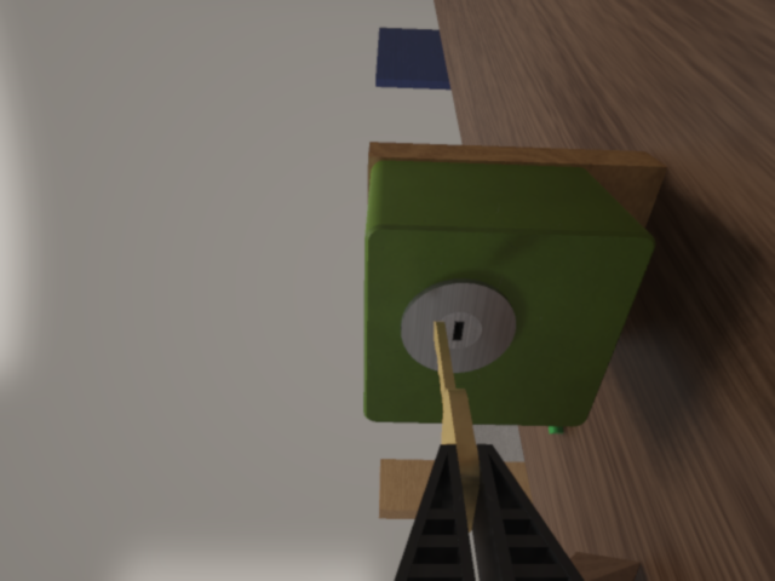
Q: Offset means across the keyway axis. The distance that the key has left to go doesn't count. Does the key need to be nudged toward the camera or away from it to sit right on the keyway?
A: Away from it
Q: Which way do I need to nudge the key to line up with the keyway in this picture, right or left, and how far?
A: Right, 4.5 mm
